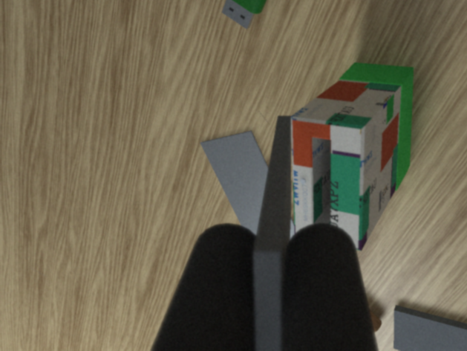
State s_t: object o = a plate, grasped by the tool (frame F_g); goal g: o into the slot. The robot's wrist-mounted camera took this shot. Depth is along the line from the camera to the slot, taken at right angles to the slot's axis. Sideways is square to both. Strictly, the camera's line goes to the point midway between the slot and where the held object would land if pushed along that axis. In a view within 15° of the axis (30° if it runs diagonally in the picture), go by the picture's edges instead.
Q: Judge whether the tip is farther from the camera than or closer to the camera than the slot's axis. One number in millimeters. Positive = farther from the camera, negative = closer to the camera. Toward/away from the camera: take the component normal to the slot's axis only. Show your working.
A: Tip at (284, 162), slot at (321, 184)
Gap along the axis ≈ 9.1 mm
Pushed straight in, it lands at (296, 151)
Its miss has a component of 6.6 px closer to the camera
Scale that way ≈ 2.52 px/mm
Offset = 6.6 / 2.52 = 2.6 mm
Answer: -2.6

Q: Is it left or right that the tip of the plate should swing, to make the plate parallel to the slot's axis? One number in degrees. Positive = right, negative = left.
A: 14

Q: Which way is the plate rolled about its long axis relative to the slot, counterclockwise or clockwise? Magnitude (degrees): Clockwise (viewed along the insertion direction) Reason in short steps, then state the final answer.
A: Across its tip, its midline runs from (278, 162) to (291, 162)
Matched to the slot, that would run from (278, 162) to (291, 162)
So it's rolled about 0°
Answer: 0 degrees

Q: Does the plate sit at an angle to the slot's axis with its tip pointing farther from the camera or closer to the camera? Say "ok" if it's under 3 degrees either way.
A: farther

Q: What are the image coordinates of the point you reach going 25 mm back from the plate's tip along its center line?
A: (281, 193)

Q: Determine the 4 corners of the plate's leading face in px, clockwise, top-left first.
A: (277, 115), (290, 115), (291, 206), (278, 206)

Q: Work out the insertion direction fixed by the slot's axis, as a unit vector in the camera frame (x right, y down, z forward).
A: [0.41, -0.34, 0.84]

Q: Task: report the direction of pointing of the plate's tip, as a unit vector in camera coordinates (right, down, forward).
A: [0.00, -0.26, 0.96]

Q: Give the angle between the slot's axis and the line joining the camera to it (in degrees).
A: 35

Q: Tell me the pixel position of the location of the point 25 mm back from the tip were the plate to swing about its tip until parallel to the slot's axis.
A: (243, 199)

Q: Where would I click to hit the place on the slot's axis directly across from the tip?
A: (310, 197)
